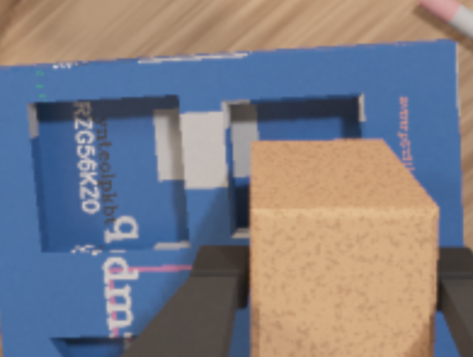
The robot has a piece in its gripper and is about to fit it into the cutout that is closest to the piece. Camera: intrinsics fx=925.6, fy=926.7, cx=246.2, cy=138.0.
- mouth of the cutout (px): (296, 167)
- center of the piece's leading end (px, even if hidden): (316, 203)
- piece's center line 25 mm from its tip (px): (324, 232)
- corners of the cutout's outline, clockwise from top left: (226, 104), (359, 97), (365, 229), (235, 233)
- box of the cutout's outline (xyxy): [226, 97, 365, 233]
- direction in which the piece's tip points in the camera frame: [0.01, -0.17, 0.99]
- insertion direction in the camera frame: [0.11, -0.14, 0.98]

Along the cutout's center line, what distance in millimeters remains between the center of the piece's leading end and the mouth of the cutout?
Can't tell exactly from nearly end-on: probably 0 to 21 mm. A look from the side would settle it.
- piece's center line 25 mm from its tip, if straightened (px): (311, 229)
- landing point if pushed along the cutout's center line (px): (318, 191)

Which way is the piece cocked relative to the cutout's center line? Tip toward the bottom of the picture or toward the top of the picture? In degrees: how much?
1° up

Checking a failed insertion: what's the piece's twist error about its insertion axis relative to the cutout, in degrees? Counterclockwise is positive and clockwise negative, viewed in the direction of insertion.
-3°

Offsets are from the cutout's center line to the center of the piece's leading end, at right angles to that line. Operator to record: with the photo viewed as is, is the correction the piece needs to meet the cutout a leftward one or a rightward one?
Leftward

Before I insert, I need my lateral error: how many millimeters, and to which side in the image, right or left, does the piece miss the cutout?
5.4 mm, right

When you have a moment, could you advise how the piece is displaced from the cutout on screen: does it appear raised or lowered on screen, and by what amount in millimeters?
Lowered, 5.9 mm

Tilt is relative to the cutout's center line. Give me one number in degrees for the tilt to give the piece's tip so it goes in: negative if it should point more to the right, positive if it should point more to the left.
-6°

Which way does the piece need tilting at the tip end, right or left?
Right
